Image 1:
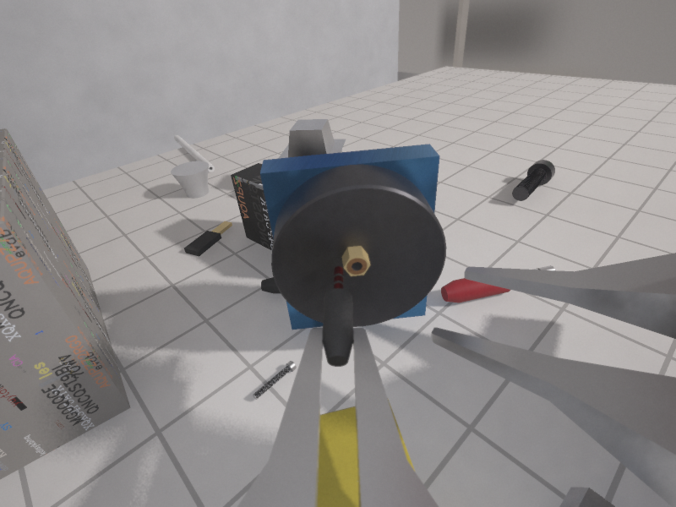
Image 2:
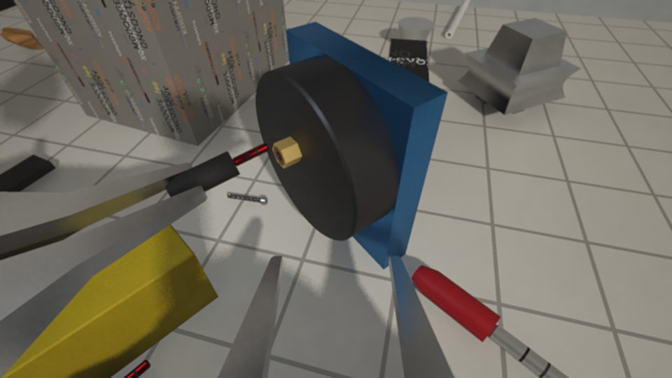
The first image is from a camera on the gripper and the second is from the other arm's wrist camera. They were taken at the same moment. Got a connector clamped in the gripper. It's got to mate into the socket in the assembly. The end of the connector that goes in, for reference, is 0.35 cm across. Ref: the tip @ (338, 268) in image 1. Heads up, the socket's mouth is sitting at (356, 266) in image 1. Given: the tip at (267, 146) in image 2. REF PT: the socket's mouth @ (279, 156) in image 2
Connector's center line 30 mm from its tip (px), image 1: (337, 336)
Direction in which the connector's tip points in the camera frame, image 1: [0.01, -0.69, 0.72]
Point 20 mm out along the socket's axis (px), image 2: (229, 178)
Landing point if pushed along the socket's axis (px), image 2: (269, 145)
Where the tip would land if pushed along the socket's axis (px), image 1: (338, 267)
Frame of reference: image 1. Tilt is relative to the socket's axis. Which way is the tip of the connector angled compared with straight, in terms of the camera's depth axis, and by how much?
Toward the camera, 8°
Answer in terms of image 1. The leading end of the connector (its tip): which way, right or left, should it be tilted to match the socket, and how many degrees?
Left, 6°
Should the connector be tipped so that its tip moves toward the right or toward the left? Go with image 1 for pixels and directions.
Its tip should move toward the left.
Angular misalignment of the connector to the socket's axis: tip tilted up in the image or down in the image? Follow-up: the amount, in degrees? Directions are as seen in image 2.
Up, 3 degrees
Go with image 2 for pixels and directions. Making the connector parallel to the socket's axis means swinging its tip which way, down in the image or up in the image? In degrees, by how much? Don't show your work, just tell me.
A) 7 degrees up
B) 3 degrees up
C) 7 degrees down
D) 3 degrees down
D
